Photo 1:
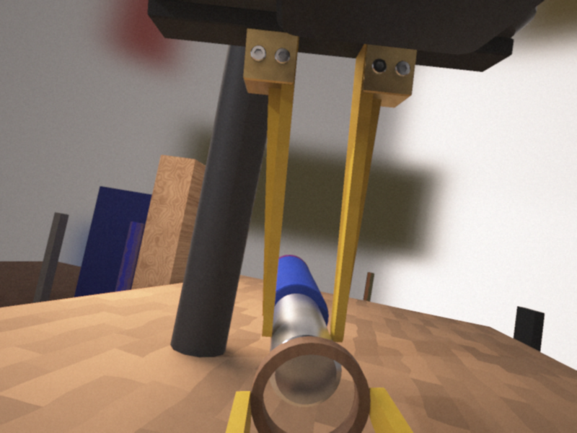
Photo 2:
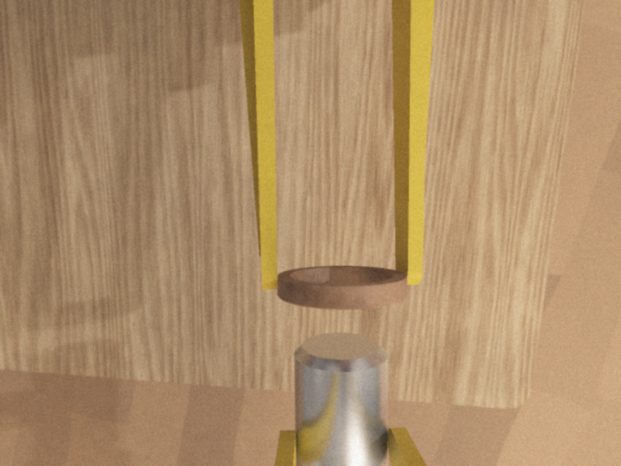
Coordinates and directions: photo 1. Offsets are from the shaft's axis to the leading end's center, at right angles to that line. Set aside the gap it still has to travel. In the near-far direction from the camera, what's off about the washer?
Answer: It's too near the camera.

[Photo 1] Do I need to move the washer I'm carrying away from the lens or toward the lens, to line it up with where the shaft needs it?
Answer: I need to move it away from the lens.

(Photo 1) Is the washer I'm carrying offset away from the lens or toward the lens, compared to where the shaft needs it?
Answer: It's offset toward the lens.
